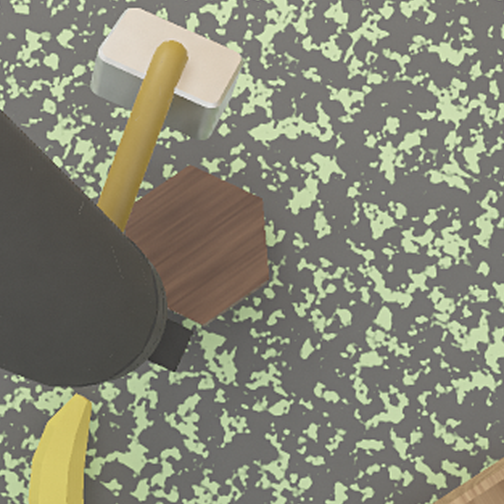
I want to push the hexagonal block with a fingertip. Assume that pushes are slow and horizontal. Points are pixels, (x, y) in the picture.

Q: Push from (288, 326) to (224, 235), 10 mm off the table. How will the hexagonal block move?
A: It slides, and turns counterclockwise by about 35° (seen from above).
